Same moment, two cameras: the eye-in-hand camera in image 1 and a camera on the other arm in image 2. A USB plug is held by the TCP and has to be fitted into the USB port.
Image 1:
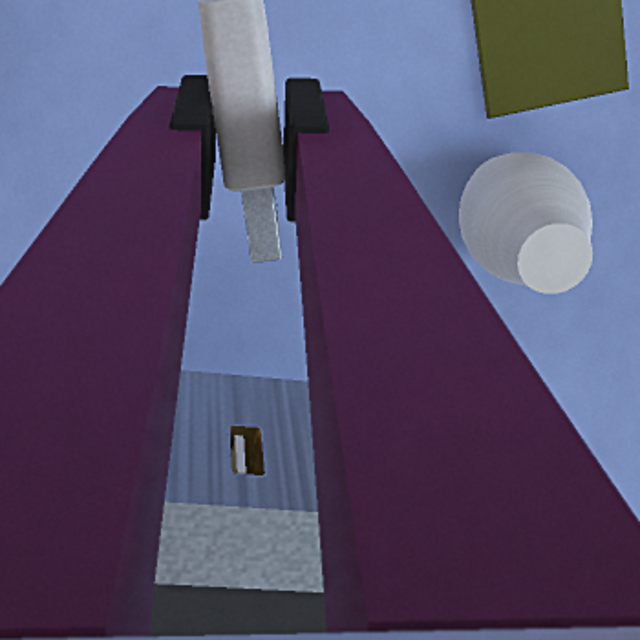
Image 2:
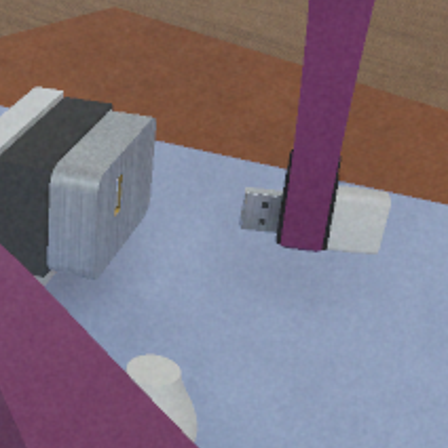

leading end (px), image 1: [266, 246]
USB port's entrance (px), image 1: [246, 449]
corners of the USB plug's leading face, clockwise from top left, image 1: [251, 233], [280, 229], [282, 260], [251, 264]
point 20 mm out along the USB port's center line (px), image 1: [266, 340]
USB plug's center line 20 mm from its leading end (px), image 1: [248, 118]
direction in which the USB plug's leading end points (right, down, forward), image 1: [0.11, 0.96, 0.26]
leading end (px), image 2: [242, 207]
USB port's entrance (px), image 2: [118, 194]
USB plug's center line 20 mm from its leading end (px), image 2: [314, 215]
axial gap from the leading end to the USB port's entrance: 36.8 mm
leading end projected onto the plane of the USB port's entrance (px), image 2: [121, 185]
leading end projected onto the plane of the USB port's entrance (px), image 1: [229, 455]
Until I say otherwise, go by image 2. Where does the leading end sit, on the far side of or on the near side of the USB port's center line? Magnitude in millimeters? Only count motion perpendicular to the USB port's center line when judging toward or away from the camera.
far side, 1.6 mm
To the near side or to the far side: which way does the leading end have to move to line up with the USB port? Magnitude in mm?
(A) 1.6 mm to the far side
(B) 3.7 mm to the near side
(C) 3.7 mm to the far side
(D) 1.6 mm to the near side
D
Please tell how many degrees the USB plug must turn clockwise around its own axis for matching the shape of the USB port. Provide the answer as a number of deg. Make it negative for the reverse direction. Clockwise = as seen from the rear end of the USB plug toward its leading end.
-3
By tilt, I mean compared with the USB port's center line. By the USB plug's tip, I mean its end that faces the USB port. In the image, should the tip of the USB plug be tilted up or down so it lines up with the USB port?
up
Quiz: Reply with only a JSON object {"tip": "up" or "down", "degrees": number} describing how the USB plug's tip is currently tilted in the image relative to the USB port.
{"tip": "down", "degrees": 4}
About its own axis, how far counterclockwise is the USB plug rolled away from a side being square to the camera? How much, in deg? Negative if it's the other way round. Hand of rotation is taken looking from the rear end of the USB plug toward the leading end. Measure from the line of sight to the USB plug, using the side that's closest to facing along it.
24
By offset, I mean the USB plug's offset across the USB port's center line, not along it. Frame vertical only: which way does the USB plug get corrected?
Toward the bottom
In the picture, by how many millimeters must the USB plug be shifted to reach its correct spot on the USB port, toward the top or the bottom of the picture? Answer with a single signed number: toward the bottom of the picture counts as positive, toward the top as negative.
+3.0 mm
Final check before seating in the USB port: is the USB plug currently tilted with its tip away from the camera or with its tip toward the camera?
It is tilted with its tip 16° toward the camera.
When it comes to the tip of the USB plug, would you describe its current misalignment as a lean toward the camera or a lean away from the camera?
Toward
